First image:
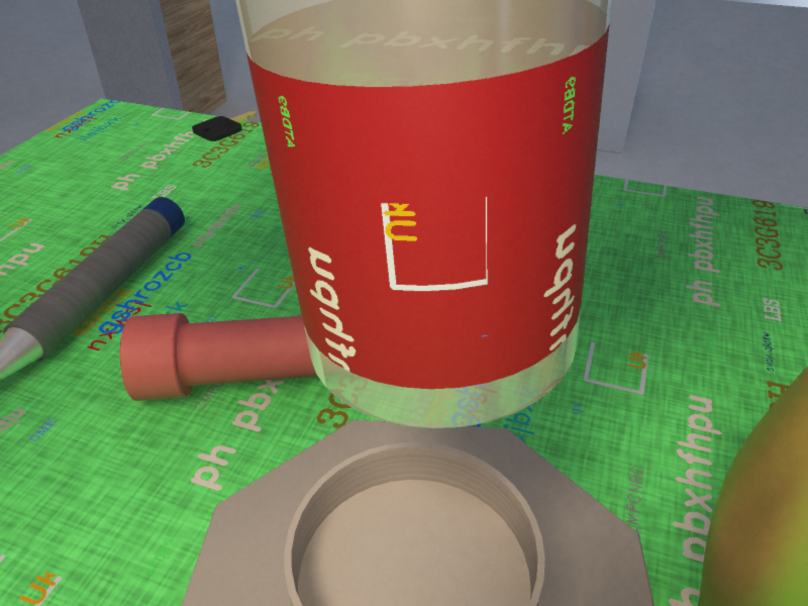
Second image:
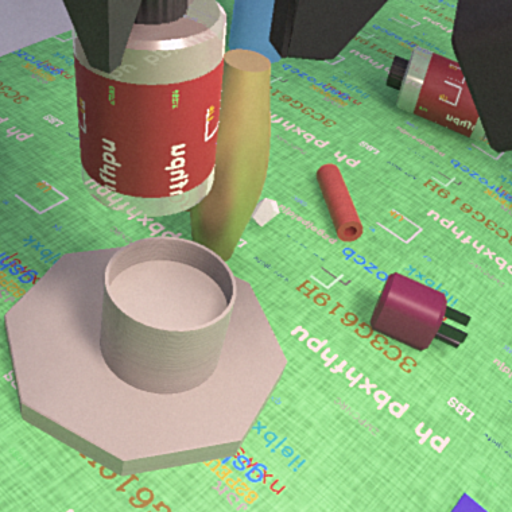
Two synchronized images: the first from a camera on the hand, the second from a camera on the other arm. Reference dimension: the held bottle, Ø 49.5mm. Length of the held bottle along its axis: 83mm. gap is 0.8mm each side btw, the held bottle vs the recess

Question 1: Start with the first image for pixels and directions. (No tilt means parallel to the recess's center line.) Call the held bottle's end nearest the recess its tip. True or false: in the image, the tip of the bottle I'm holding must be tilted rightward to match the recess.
False
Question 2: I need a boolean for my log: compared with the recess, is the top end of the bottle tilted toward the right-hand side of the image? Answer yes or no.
no
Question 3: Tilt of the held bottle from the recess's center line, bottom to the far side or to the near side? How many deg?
2° to the near side
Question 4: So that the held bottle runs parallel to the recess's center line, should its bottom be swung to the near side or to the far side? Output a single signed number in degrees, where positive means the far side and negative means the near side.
+2
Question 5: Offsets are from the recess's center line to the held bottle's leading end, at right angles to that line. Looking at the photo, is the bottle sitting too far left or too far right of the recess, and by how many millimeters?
Too far right, 4.5 mm
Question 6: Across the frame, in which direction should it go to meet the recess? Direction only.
left
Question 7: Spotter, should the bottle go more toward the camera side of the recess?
Yes
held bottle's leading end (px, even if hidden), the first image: [441, 338]
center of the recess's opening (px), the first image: [414, 544]
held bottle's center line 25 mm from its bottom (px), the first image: [435, 222]
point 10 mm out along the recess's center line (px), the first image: [414, 516]
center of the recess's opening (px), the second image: [171, 280]
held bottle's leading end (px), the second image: [147, 176]
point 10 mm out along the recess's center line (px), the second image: [174, 263]
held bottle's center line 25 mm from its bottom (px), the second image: [148, 122]
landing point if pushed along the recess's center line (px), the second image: [138, 258]
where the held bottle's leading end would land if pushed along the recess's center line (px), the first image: [436, 476]
